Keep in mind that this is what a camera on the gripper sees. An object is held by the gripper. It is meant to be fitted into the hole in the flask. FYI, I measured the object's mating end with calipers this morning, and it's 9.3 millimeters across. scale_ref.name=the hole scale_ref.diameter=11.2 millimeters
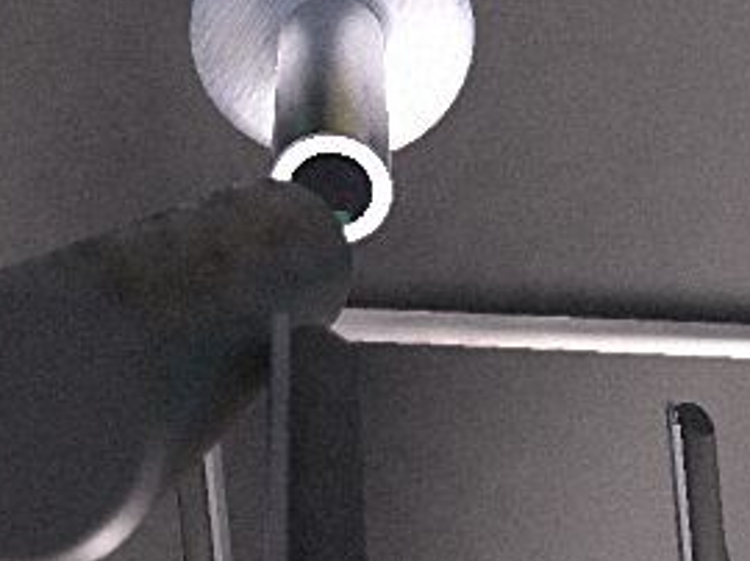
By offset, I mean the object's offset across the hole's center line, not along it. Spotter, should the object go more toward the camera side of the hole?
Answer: No
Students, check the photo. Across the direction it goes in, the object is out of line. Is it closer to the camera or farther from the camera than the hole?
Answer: Closer
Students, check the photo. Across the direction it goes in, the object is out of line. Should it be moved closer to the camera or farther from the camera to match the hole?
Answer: Farther
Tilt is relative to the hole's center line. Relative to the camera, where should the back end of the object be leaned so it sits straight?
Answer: Away from the camera
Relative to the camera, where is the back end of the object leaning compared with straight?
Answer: Toward the camera
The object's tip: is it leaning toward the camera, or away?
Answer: away
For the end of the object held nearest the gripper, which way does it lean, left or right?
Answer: left
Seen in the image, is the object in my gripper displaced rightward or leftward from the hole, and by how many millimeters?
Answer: Rightward, 1.4 mm
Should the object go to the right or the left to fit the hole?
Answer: It should go to the left.
